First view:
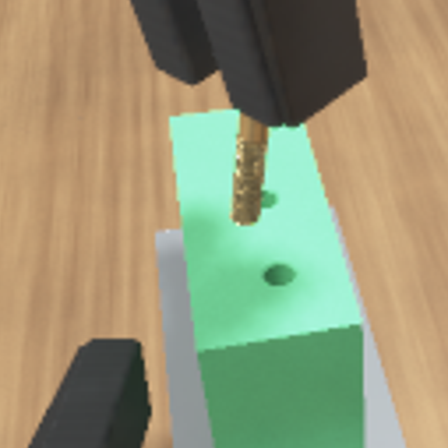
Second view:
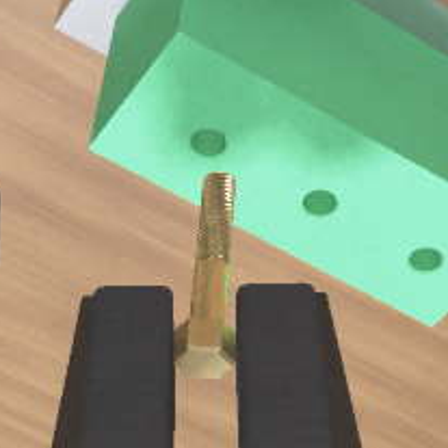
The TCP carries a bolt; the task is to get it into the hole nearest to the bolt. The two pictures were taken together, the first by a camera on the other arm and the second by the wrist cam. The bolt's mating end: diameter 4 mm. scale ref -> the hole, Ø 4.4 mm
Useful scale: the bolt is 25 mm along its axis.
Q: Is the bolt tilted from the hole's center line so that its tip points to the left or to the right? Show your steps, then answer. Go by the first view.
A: Tip at [244, 218]
10 mm back along its center line: [251, 151]
If it were straight, that would be at [237, 156]
The difference has a component of 14.8 px to the right
At about 8.13 px/mm, that's 14.8 / 8.13 = 1.8 mm
Its tail end leans asin(1.8 / 10) = 10° that way, so its tip points to the left
Answer: left

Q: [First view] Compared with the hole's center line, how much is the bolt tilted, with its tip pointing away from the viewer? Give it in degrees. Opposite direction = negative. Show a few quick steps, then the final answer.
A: Tip at [244, 218]
10 mm back along its center line: [251, 151]
If it were straight, that would be at [237, 156]
The difference has a component of 5.4 px away from the viewer
At about 4.75 px/mm, that's 5.4 / 4.75 = 1.1 mm
Its tail end leans asin(1.1 / 10) = 6° that way, so its tip points toward the viewer
Answer: -6

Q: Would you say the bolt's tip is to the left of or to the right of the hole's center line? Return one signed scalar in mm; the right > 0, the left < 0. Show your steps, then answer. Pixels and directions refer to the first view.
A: Tip at [244, 218], hole at [279, 273]
Gap along the axis ≈ 10.6 mm
Pushed straight in, it lands at [252, 277]
Its miss has a component of 27.5 px to the left
Scale that way ≈ 7.35 px/mm
Offset = 27.5 / 7.35 = 3.7 mm
Answer: -3.7
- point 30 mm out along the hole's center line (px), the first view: [261, 89]
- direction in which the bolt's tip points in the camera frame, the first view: [-0.17, 0.84, 0.52]
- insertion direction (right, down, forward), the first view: [-0.01, 0.76, 0.65]
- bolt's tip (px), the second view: [219, 180]
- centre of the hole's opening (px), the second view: [208, 144]
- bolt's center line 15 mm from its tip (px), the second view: [209, 288]
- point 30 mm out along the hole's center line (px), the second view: [190, 318]
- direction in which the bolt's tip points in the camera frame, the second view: [0.06, -0.76, 0.65]
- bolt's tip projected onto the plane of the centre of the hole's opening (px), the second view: [224, 125]
